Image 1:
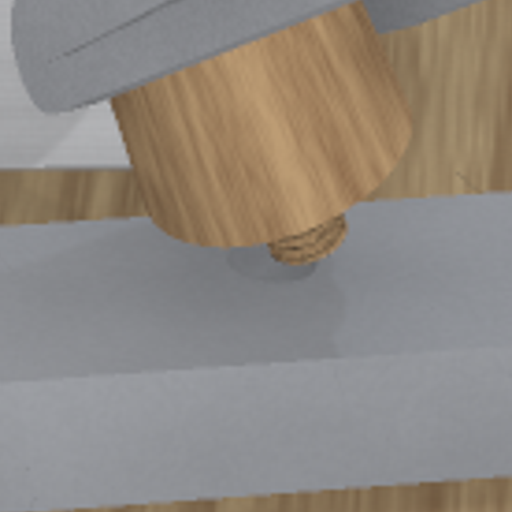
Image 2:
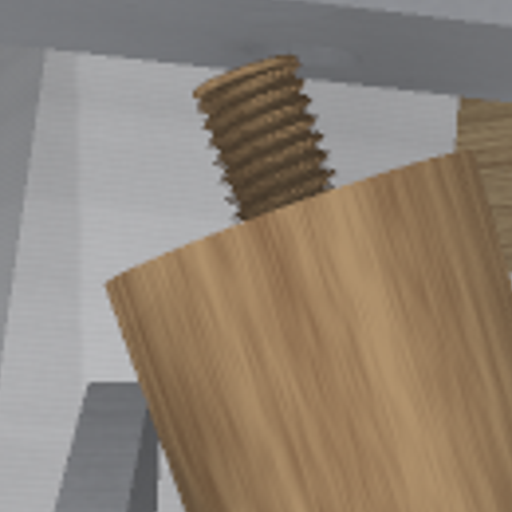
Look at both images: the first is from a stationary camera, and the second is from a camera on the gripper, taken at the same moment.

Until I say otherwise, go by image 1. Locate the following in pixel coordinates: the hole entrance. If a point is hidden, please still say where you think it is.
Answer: [271, 261]
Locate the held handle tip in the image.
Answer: [309, 239]
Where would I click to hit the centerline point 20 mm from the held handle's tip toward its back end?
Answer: [244, 74]
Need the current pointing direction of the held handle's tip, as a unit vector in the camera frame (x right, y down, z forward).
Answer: [0.39, 0.72, 0.57]
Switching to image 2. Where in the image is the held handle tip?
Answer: [244, 72]
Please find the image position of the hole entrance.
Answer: [302, 54]
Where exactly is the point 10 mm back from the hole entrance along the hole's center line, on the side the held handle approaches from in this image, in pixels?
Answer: [287, 202]
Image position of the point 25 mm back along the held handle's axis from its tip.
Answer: [362, 436]
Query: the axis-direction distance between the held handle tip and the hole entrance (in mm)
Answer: 1.6 mm
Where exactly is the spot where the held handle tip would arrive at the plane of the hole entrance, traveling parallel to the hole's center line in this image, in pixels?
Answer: [246, 49]
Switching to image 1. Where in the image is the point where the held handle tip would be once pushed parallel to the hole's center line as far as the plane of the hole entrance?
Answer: [308, 254]
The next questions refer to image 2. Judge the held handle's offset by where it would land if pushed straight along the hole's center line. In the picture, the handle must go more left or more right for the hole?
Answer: More right
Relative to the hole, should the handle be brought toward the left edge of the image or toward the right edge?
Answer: It should be brought toward the right edge.
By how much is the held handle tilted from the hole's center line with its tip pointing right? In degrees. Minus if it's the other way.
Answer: -24
